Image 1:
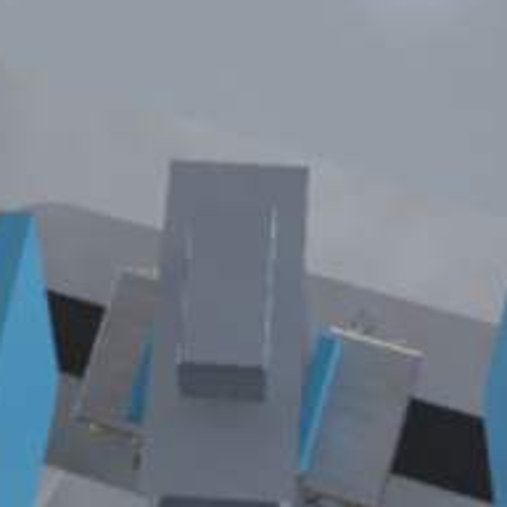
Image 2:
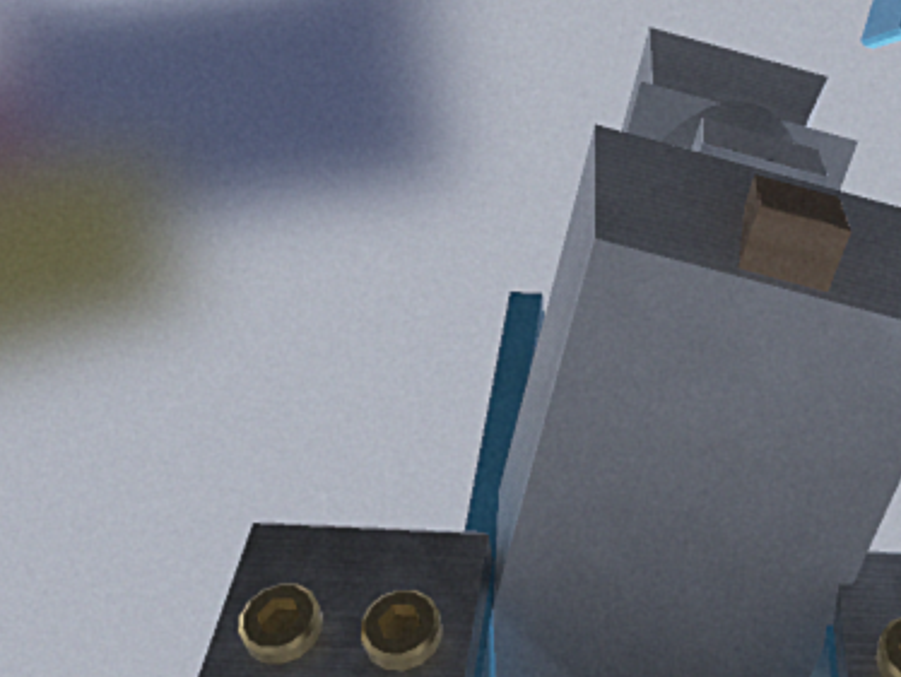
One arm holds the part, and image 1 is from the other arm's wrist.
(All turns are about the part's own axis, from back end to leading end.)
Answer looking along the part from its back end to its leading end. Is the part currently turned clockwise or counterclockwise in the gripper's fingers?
Clockwise

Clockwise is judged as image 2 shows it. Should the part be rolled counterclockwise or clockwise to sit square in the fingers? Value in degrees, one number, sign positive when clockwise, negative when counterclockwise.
-14
